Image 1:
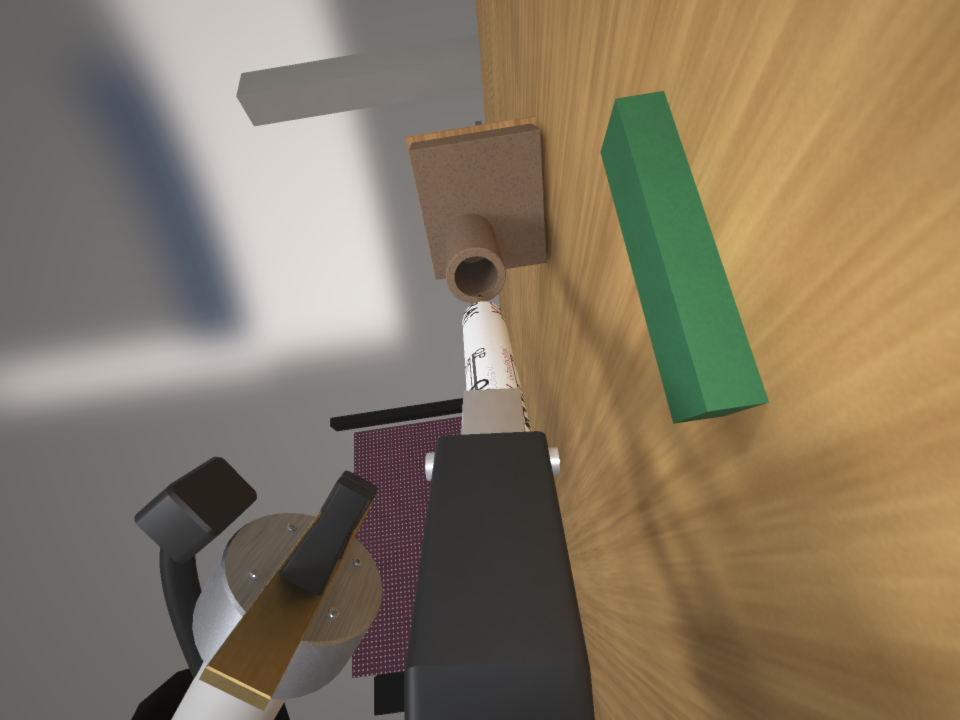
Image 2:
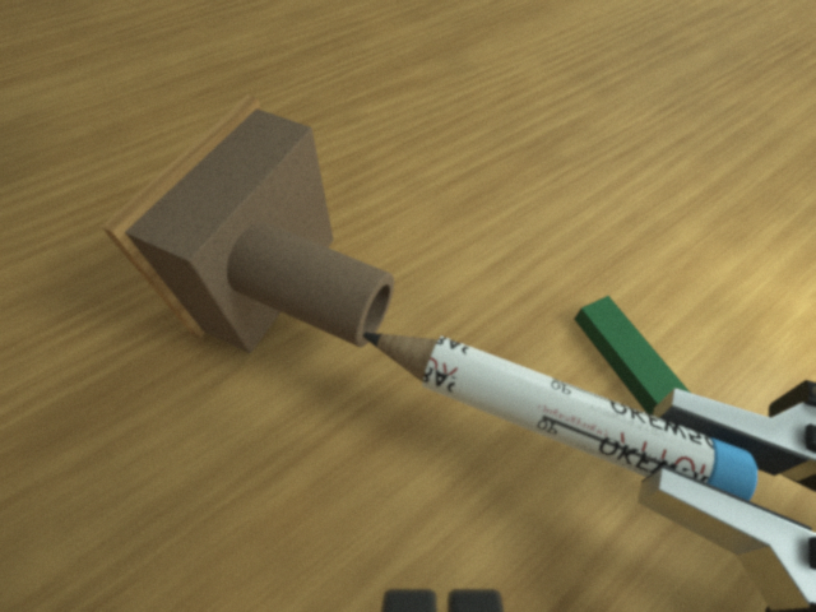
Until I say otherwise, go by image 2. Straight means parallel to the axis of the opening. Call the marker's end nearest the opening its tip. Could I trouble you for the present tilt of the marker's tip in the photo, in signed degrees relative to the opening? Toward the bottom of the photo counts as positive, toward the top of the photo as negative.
+2°
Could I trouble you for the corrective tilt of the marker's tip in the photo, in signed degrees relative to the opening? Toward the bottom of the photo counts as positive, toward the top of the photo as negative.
-2°
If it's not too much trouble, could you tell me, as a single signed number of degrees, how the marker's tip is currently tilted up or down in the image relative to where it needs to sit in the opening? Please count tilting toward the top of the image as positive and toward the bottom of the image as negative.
-2°
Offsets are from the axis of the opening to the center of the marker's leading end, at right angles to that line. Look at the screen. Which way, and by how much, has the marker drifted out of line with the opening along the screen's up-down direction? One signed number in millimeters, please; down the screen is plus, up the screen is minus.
+9 mm
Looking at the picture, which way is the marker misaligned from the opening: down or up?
Down
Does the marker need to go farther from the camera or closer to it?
Farther from the camera, by 4 mm.
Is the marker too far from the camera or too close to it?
Too close to the camera, by 4 mm.
